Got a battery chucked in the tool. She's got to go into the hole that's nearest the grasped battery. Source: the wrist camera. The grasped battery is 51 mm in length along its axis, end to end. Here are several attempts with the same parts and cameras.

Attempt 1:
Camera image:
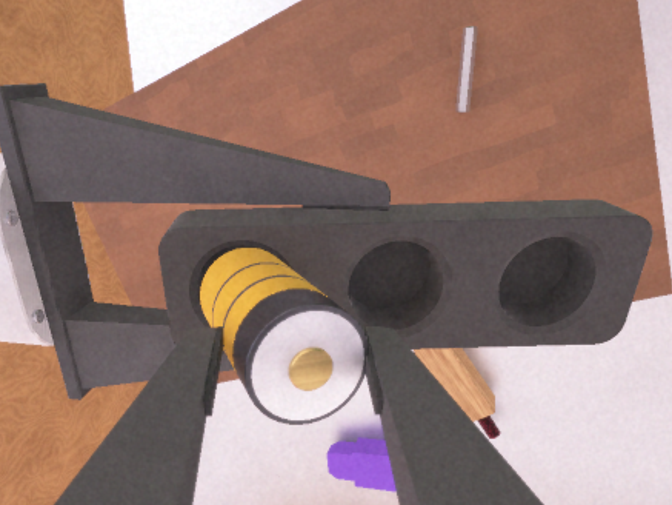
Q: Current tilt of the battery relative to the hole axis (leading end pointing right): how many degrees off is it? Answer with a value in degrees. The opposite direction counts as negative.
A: -17
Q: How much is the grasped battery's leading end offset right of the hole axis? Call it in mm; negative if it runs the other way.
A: 0.6
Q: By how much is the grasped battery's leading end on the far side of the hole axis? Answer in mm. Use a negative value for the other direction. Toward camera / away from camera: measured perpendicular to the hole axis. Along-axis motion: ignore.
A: -2.2
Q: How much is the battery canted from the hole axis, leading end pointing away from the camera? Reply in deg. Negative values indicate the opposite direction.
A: 8
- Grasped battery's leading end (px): [246, 293]
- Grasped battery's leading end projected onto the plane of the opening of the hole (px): [247, 287]
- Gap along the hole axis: 4.8 mm

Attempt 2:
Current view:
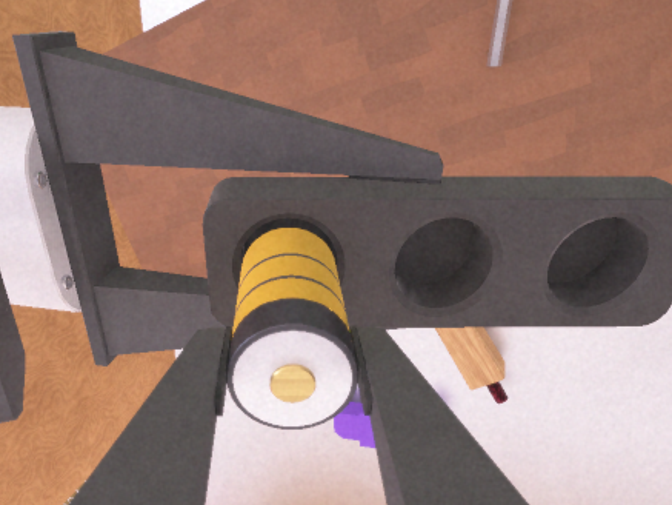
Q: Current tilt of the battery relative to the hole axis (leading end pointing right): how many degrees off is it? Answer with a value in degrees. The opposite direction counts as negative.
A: 0
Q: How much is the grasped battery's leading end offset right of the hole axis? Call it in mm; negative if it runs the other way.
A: 0.0
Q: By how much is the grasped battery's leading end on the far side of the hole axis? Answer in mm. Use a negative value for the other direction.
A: 0.0
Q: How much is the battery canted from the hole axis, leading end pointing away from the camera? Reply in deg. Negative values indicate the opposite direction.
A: 0
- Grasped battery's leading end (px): [288, 272]
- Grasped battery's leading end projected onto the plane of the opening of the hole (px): [288, 268]
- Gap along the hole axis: 2.5 mm

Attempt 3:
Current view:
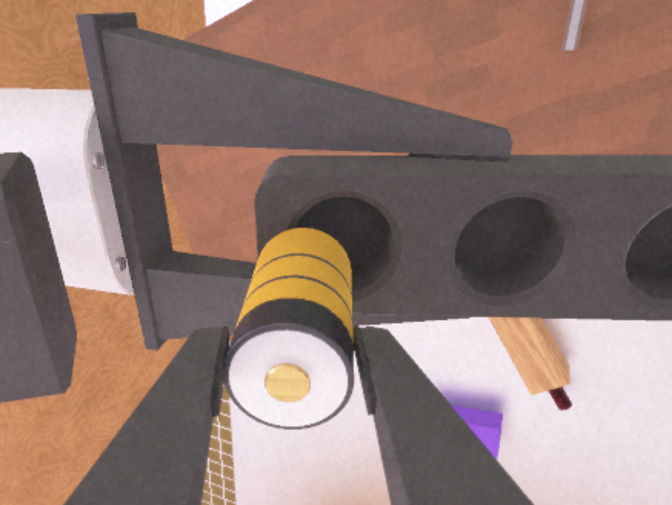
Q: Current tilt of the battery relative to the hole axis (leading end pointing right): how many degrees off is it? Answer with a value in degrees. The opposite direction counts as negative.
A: 0
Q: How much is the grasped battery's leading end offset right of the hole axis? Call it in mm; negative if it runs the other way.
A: -9.8
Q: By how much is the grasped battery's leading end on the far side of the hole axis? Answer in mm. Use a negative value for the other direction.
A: 7.0
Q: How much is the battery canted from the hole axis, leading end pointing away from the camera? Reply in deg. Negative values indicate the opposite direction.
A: 0
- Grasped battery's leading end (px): [303, 273]
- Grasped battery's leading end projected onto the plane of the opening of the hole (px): [303, 271]
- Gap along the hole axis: 0.9 mm

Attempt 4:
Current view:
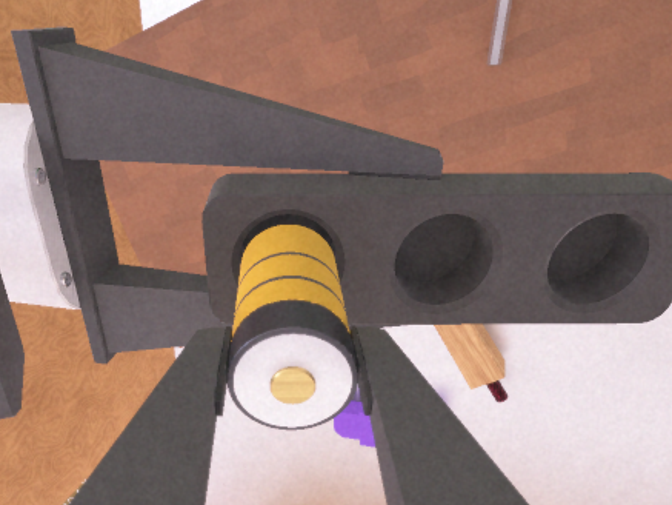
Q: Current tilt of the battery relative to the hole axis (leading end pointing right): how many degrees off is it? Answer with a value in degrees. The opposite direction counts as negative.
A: 0
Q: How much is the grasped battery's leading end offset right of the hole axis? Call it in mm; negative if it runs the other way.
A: 0.0
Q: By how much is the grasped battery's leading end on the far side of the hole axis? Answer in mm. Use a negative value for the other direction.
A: 0.0
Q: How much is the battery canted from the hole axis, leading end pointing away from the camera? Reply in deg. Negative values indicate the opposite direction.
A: -2
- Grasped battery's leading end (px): [288, 269]
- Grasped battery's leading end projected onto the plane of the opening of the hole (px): [288, 265]
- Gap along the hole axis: 2.6 mm

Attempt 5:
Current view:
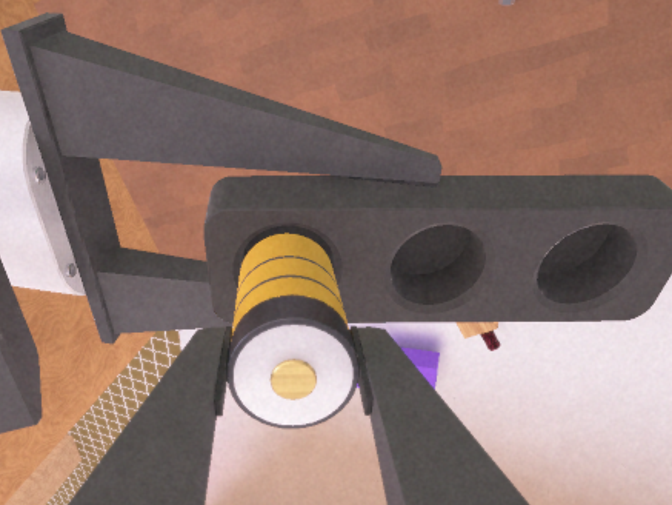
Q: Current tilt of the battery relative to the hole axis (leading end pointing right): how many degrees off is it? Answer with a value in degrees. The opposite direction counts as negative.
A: -1
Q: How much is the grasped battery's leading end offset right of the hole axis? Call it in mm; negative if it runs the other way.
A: -0.3
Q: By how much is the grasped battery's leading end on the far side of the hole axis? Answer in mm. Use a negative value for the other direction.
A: -2.0
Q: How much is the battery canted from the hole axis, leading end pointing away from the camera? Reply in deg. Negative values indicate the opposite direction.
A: 12
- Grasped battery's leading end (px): [286, 278]
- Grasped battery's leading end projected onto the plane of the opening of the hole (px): [286, 266]
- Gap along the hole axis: 6.3 mm

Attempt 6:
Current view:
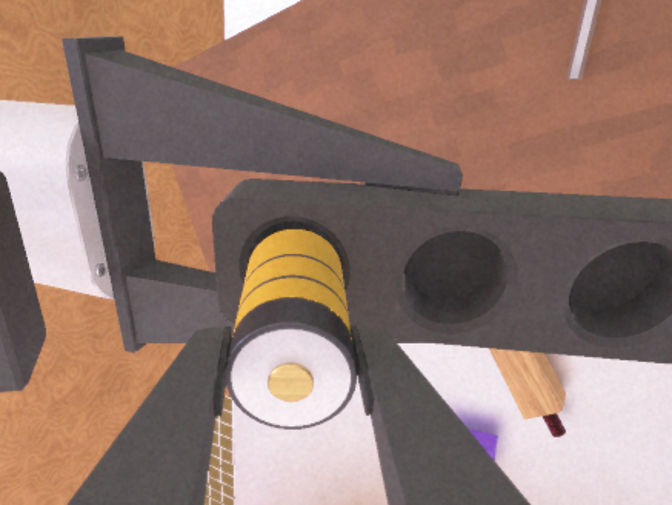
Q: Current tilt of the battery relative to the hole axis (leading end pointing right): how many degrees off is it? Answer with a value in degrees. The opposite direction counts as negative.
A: -8
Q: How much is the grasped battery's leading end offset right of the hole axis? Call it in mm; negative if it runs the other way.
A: 0.4
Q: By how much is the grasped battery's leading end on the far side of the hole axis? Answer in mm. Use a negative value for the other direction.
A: -0.7
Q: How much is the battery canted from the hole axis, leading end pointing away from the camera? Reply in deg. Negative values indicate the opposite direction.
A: 3
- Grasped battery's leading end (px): [294, 274]
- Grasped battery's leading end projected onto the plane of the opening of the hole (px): [296, 270]
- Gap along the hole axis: 2.7 mm
